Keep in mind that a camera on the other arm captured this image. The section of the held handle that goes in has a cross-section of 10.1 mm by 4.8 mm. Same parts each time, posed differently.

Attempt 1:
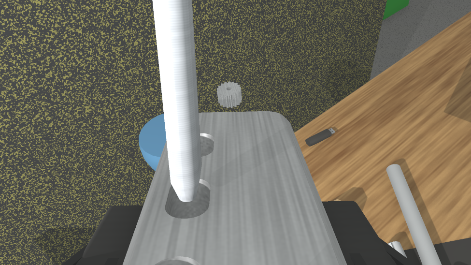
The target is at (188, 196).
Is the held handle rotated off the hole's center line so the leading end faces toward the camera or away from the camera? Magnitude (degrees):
0 degrees

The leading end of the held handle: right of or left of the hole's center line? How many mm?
0.0 mm

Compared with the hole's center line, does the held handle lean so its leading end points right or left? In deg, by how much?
0 degrees

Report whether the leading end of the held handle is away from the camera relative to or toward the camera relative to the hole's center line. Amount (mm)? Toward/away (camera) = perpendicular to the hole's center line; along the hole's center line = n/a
0.0 mm

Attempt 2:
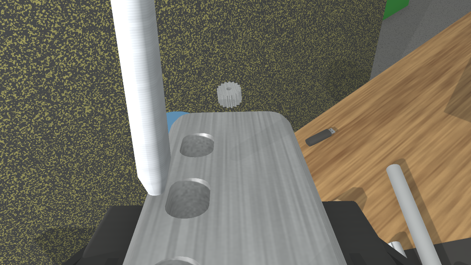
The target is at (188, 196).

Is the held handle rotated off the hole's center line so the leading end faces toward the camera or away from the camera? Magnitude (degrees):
1 degree away

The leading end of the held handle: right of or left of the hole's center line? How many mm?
5.2 mm left

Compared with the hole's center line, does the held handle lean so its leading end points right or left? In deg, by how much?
0 degrees

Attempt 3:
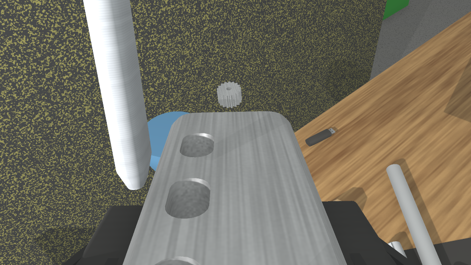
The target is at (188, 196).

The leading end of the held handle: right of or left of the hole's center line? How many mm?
8.5 mm left

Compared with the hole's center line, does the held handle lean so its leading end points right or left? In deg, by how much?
1 degree right

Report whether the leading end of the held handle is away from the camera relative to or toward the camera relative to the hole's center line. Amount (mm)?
4.0 mm away

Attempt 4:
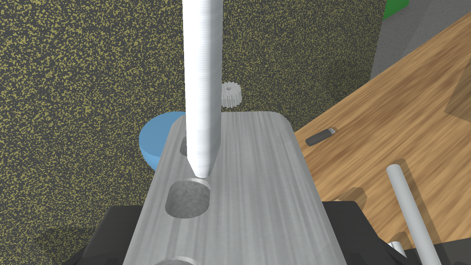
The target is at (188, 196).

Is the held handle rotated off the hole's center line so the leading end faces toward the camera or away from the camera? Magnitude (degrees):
3 degrees away

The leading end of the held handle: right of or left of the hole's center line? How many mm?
3.2 mm right

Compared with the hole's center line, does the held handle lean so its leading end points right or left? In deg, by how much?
2 degrees left

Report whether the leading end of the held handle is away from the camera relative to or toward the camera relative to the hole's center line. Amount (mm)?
4.3 mm away
